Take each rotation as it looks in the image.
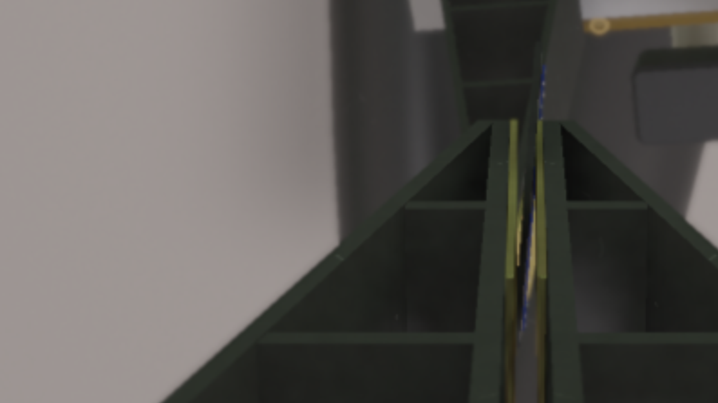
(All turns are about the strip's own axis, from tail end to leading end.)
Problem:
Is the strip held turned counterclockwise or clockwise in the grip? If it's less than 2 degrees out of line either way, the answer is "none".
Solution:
clockwise
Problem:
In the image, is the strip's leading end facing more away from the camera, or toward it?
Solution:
away
